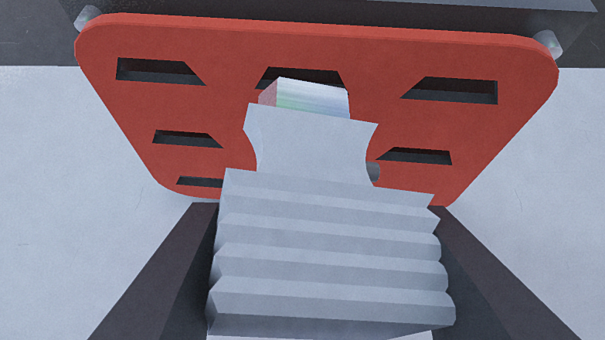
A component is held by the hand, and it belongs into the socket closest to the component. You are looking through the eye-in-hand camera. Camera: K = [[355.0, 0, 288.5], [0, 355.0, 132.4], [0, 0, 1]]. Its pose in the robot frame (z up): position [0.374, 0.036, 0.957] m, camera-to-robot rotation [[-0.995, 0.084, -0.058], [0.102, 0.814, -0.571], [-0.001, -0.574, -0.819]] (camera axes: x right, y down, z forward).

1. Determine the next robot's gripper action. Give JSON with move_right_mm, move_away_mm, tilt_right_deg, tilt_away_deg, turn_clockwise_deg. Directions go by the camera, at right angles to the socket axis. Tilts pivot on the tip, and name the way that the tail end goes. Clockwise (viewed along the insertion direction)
{"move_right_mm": -2.0, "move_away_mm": 8.4, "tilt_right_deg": -4, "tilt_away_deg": 1, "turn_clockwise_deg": -13}
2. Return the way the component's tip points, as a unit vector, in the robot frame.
[-0.12, -0.99, -0.01]
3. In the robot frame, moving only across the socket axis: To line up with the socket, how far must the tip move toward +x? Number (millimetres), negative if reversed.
2.1
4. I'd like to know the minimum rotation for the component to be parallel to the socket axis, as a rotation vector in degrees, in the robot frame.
[0, 0, -4]
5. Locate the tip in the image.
(308, 91)
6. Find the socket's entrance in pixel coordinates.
(302, 80)
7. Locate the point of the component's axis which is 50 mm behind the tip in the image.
(314, 323)
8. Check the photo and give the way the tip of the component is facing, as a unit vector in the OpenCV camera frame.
[0.01, -0.81, 0.58]
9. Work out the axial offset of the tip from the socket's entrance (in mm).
11.4 mm
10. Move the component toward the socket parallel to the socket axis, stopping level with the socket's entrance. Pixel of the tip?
(311, 59)
